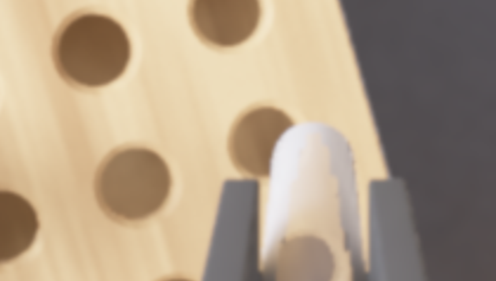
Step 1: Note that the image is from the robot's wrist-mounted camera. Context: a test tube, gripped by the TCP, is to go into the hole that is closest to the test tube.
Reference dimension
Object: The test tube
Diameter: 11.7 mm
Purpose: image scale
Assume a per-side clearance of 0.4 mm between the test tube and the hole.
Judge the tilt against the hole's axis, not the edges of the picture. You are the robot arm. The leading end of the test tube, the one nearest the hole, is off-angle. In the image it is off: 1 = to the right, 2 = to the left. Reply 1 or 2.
1
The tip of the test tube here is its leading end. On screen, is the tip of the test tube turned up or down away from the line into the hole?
up
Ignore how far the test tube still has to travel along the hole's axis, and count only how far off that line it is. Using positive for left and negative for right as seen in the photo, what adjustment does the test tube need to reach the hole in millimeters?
-2 mm
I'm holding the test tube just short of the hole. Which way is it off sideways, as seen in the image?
Left.
